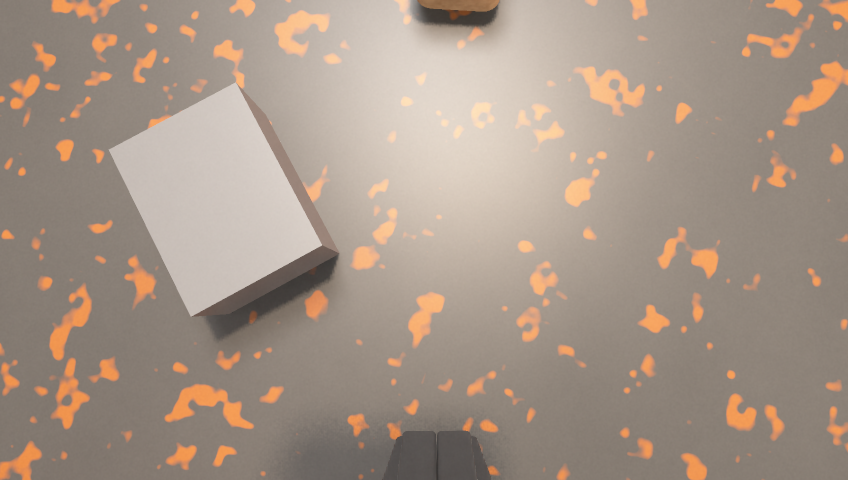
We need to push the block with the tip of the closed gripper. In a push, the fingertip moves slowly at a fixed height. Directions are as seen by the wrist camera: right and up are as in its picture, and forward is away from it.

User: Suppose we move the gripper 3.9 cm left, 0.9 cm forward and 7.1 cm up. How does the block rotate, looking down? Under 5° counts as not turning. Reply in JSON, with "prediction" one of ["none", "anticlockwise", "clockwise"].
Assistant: {"prediction": "anticlockwise"}
